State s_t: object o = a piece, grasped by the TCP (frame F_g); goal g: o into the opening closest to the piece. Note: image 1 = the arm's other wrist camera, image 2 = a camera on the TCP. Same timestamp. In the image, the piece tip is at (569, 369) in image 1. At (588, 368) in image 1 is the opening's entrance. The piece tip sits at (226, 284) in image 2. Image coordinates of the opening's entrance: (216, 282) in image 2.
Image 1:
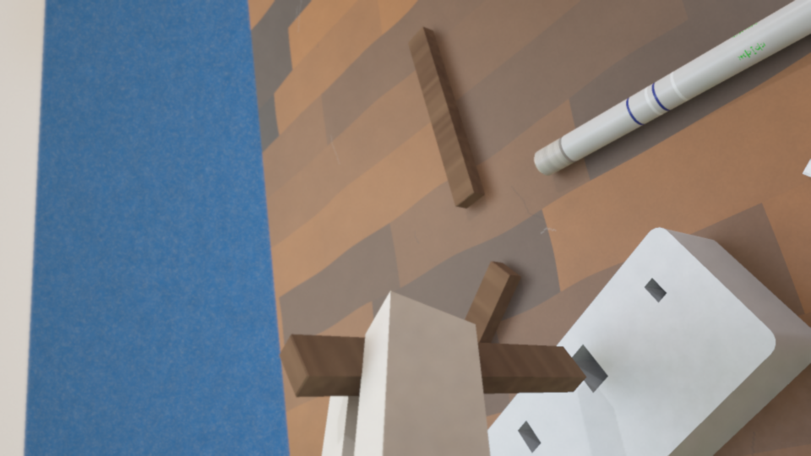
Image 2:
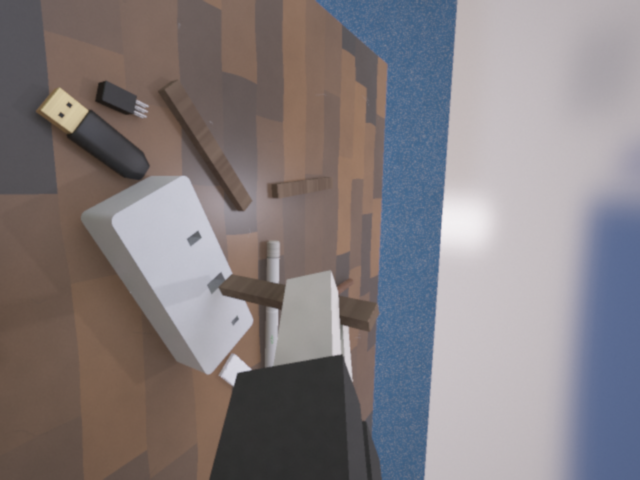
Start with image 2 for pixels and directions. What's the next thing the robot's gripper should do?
It's lined up and straight, so slide it straight in.
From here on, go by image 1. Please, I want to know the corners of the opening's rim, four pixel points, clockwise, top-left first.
(583, 343), (608, 376), (593, 393), (568, 360)
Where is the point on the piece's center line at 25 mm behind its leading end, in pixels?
(502, 368)
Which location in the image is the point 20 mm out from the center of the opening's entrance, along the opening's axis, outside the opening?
(538, 367)
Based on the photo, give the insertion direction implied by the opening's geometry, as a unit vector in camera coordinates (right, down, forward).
[0.78, 0.13, 0.61]
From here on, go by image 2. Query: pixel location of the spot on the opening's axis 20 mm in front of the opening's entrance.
(244, 288)
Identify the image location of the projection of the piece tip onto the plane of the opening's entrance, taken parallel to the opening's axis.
(216, 282)
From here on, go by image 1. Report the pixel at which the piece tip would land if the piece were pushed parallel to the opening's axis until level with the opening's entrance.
(587, 369)
